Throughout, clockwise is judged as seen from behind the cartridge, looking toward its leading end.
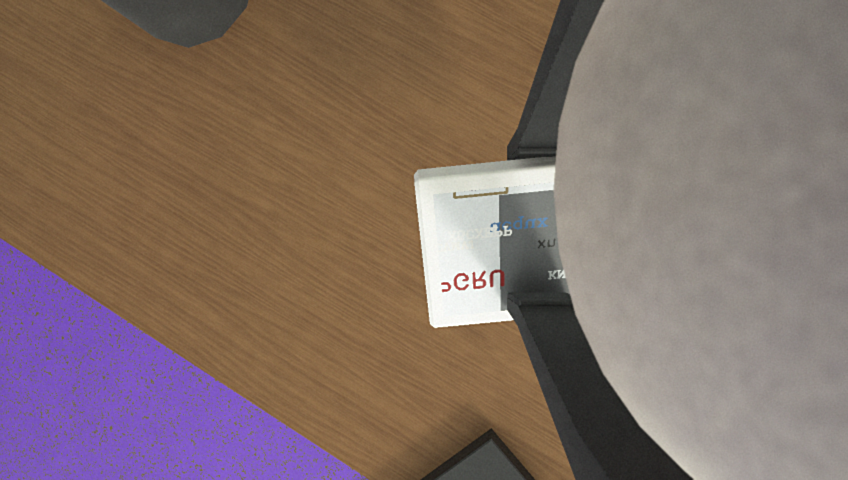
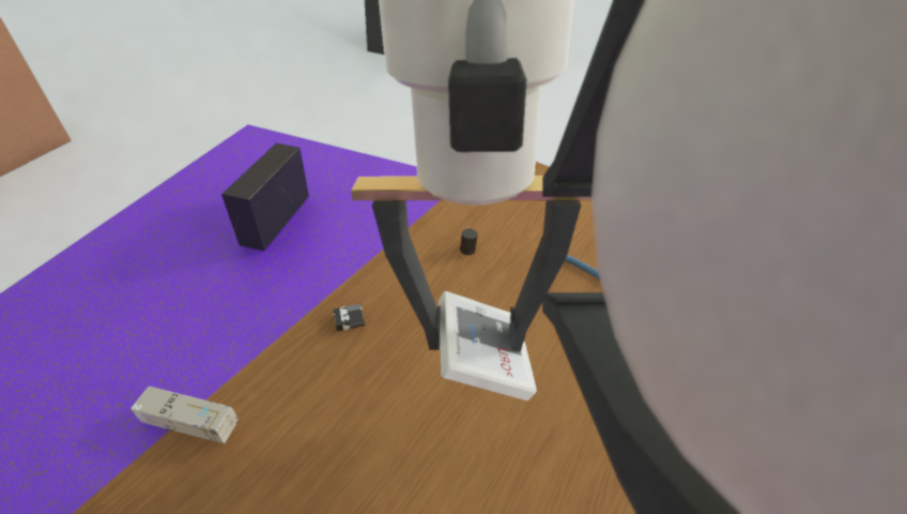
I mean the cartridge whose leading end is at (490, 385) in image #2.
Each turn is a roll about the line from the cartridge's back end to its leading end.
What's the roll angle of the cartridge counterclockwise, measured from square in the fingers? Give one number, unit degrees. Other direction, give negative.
27

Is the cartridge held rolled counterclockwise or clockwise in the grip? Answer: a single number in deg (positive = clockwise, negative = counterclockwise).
-27
